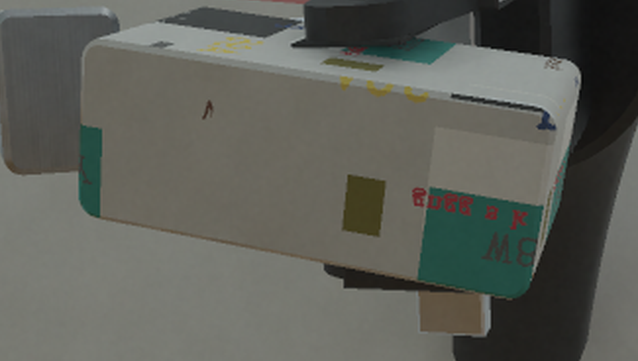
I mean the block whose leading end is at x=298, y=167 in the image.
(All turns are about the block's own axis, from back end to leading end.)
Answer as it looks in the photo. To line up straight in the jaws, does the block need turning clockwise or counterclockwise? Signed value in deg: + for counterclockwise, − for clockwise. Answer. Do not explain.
10
